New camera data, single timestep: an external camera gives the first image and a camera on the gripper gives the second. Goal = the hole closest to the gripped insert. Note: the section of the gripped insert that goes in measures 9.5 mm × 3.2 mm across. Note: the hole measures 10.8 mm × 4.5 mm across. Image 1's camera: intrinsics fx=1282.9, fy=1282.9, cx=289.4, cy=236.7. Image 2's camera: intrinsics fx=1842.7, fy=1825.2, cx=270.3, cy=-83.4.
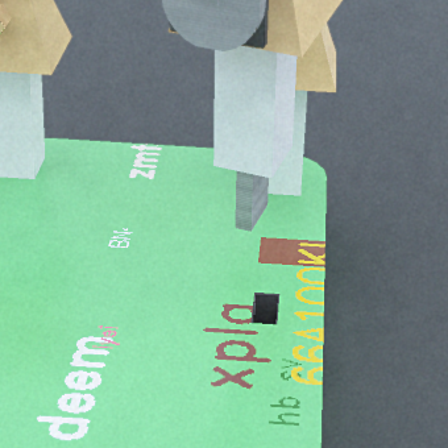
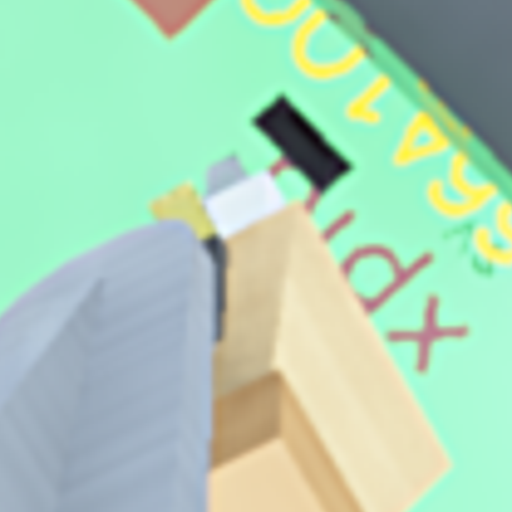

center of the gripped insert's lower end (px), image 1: x=251, y=217
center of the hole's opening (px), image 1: x=265, y=308
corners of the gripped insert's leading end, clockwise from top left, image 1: x=251, y=203, x=266, y=206, x=251, y=231, x=235, y=228
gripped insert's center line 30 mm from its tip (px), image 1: x=256, y=76
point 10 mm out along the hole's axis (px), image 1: x=267, y=263
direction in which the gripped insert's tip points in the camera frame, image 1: [-0.04, 0.82, 0.58]
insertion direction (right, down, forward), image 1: [-0.05, 0.87, 0.48]
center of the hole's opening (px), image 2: x=302, y=144
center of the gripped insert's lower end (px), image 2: x=244, y=198
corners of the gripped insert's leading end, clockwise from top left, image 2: x=208, y=166, x=236, y=152, x=281, y=230, x=253, y=244
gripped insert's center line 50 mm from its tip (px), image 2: x=232, y=458
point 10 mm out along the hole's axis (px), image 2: x=296, y=169
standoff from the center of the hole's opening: 18.5 mm
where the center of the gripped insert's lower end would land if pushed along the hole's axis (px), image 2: x=260, y=149
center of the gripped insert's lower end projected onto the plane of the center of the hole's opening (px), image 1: x=248, y=300
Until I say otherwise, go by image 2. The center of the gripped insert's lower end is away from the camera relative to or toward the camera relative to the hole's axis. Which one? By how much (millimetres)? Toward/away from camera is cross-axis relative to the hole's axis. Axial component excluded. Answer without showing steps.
away, 1.8 mm
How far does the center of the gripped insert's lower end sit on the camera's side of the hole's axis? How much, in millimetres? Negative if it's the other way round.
-1.8
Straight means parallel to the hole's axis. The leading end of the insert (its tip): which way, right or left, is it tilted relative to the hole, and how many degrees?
Left, 5°
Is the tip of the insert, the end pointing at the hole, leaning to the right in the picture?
No
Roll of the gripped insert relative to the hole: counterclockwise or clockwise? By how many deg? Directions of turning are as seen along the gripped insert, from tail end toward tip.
clockwise, 16°
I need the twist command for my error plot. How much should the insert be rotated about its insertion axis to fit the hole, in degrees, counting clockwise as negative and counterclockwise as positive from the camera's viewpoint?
16°
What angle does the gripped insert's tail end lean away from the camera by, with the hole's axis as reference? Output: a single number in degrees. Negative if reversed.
4
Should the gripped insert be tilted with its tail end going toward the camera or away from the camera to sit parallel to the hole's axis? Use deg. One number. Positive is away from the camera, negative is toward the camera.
-4
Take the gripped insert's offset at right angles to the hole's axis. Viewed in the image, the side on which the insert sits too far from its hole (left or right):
Left
